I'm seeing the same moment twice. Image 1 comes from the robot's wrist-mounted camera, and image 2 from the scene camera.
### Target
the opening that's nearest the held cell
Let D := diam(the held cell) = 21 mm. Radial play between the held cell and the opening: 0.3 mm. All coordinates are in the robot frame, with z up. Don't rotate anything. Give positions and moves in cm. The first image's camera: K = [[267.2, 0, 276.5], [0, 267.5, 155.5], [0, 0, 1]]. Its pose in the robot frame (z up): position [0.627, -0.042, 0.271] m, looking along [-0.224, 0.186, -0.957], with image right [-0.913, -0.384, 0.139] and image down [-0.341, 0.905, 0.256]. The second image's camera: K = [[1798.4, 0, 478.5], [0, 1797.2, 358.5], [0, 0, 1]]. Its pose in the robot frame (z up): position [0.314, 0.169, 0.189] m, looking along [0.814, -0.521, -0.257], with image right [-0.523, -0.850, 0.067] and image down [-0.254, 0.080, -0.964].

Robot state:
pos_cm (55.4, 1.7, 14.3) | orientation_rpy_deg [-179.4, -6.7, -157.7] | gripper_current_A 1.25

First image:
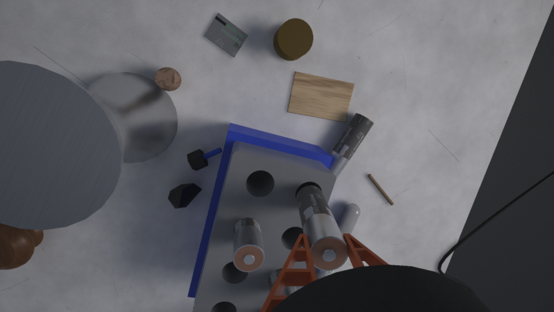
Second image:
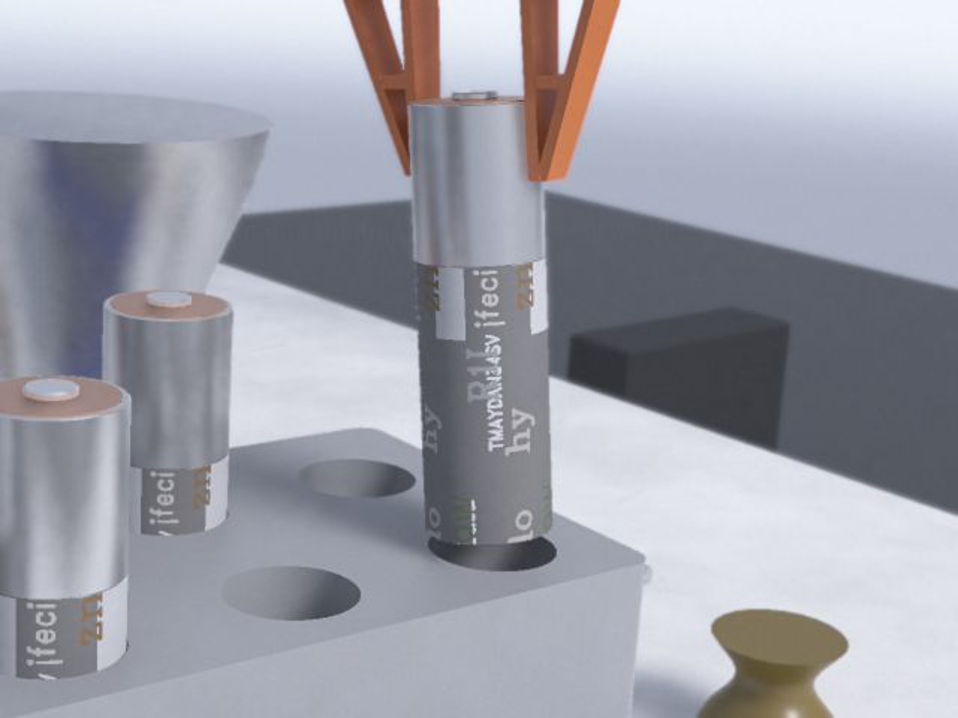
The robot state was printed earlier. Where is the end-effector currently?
(55.4, 1.7, 14.3)
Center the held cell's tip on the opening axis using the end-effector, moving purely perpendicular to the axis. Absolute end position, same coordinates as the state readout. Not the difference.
(55.4, 1.6, 14.3)
